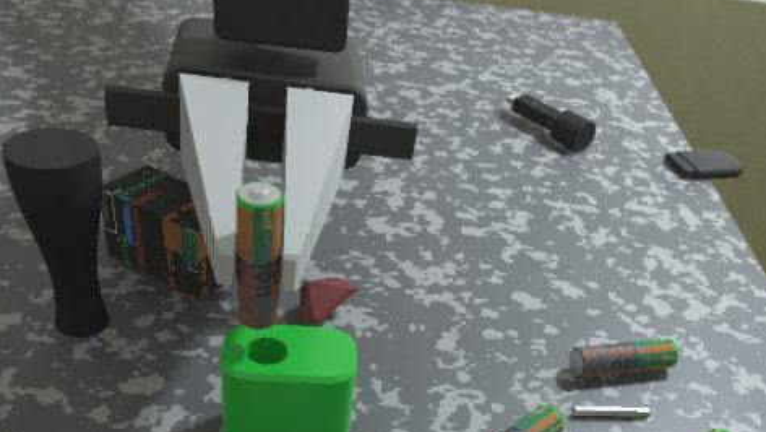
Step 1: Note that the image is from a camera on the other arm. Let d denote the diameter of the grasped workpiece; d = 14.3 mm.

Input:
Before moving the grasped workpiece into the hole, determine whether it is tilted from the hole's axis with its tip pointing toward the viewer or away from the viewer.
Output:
away
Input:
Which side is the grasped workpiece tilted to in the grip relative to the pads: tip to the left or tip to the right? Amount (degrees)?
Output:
right, 2 degrees
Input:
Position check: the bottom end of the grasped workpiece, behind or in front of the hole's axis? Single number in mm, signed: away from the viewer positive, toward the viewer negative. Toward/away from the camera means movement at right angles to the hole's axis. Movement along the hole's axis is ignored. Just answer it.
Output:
5.8
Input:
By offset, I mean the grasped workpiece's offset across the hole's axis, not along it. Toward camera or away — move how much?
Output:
5.8 mm toward the camera.
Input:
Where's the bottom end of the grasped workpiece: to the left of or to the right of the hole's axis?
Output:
left
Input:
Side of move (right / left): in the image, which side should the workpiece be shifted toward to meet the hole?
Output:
Right
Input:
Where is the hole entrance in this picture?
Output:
[266, 350]
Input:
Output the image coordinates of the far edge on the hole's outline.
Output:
[266, 337]
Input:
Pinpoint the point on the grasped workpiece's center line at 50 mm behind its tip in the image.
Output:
[259, 193]
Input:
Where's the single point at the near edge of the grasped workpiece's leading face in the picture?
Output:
[258, 330]
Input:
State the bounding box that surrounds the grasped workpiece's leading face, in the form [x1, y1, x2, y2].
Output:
[237, 304, 278, 330]
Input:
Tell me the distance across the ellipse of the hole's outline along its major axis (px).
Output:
43 px
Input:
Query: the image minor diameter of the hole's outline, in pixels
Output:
27 px
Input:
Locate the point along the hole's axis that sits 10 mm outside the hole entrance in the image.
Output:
[267, 328]
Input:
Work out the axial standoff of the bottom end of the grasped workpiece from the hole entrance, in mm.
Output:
10.6 mm
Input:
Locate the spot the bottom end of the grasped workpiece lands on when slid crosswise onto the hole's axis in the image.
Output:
[267, 327]
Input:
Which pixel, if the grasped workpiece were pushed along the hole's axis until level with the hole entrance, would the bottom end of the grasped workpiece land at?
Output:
[258, 340]
